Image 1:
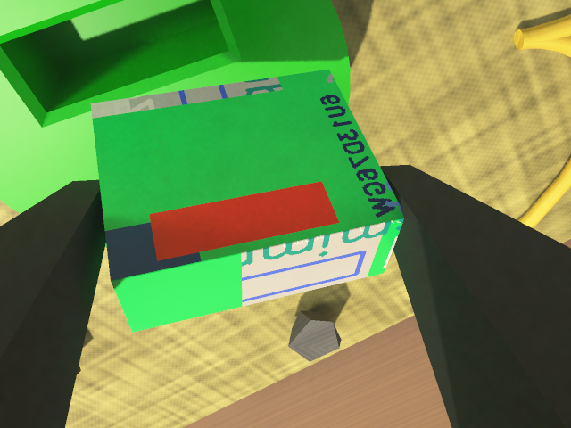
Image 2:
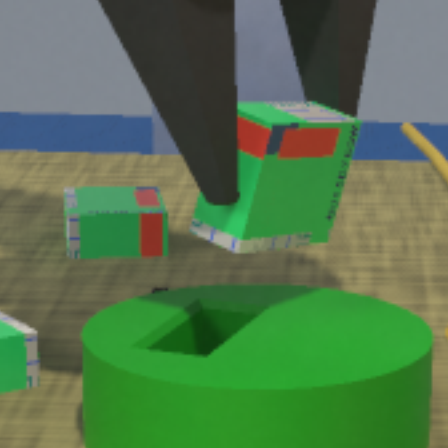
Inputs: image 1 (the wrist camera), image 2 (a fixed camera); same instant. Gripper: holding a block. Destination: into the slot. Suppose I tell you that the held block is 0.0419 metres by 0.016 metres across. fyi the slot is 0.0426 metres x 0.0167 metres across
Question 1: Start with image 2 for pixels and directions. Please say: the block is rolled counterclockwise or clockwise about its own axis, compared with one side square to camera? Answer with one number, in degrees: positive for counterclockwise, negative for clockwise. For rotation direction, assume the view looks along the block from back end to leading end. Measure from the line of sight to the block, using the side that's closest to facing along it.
-32

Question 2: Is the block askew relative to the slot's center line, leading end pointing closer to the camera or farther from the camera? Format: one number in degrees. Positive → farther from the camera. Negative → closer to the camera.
1

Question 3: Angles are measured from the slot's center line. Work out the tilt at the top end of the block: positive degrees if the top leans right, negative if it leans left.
+14°

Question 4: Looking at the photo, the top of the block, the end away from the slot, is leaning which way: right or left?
right

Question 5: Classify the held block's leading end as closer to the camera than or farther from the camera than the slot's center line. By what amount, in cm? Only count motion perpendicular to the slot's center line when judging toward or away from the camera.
farther, 1.2 cm

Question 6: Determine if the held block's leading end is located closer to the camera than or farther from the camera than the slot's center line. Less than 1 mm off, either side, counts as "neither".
farther

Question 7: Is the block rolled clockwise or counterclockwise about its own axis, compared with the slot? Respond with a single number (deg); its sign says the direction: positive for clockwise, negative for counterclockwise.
16

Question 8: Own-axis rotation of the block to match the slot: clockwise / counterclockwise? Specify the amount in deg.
counterclockwise, 16 deg

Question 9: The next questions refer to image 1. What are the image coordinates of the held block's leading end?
x=217, y=119

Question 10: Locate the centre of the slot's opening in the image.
x=117, y=51

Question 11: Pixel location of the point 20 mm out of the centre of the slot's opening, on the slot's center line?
x=109, y=101

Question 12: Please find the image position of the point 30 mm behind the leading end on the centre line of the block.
x=258, y=251

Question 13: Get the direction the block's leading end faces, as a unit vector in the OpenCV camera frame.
[-0.28, -0.78, 0.56]

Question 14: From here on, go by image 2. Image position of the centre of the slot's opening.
x=202, y=326

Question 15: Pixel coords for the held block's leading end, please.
x=260, y=237

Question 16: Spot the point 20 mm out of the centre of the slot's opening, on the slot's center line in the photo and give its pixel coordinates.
x=202, y=251

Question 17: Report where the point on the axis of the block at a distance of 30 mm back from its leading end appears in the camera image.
x=290, y=129

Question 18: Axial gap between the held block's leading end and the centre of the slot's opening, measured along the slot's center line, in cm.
2.1 cm

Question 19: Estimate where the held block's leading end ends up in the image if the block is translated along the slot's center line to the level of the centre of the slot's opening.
x=259, y=312

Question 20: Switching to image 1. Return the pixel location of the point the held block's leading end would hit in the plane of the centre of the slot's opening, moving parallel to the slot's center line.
x=211, y=67
